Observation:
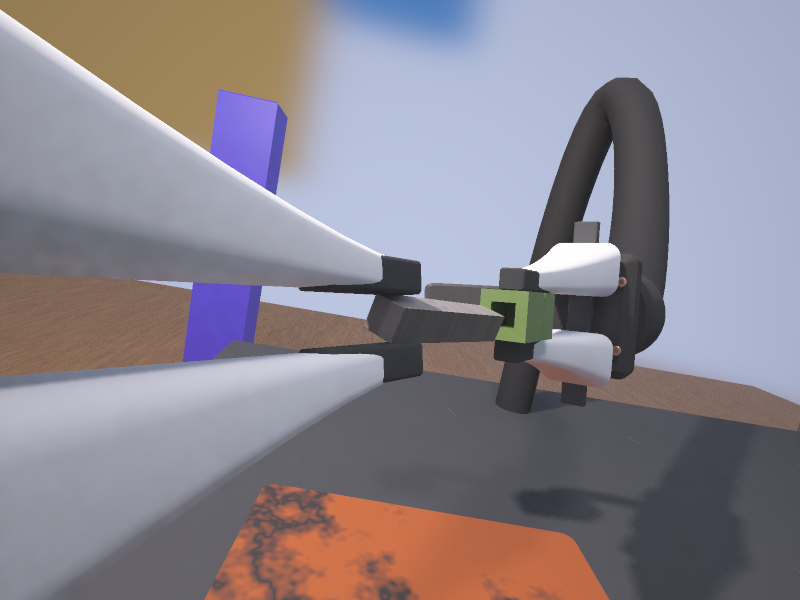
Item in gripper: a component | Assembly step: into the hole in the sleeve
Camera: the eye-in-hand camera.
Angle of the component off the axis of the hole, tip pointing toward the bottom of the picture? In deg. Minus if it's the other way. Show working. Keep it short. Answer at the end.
Tip at [488, 323]
50 mm back along its center line: [397, 318]
If it were straight, that would be at [395, 328]
The difference has a component of 9.6 px toward the top of the picture
At about 4.42 px/mm, that's 9.6 / 4.42 = 2.2 mm
Its back end leans asin(2.2 / 50) = 3° that way, so its tip points toward the bottom of the picture
So: 3
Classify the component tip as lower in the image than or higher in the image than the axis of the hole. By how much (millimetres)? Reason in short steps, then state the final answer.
Tip at [488, 323], hole at [502, 315]
Gap along the axis ≈ 11.6 mm
Pushed straight in, it lands at [502, 322]
Its miss has a component of 7.4 px toward the bottom of the picture
Scale that way ≈ 2.99 px/mm
Offset = 7.4 / 2.99 = 2.5 mm
So: lower, 2.5 mm
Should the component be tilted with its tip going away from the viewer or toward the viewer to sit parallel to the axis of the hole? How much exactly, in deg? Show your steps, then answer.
If it were straight, the component would be seen about 24° from end-on
It's seen about 24° from end-on
Its back end leans 24 - 24 = 0°
So: 0 deg
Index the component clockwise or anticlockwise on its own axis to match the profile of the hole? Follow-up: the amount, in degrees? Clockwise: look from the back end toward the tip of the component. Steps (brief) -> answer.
Across its tip, its midline runs from [482, 335] to [493, 311]
Matched to the hole, that would run from [486, 336] to [489, 309]
So it's rolled about 20° clockwise
So: anticlockwise, 20 deg
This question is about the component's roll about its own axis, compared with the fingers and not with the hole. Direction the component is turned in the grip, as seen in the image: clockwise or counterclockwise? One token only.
clockwise
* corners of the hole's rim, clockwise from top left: [491, 301], [515, 303], [513, 329], [489, 326]
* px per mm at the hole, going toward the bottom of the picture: 3.0
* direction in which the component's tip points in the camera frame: [0.57, 0.06, 0.82]
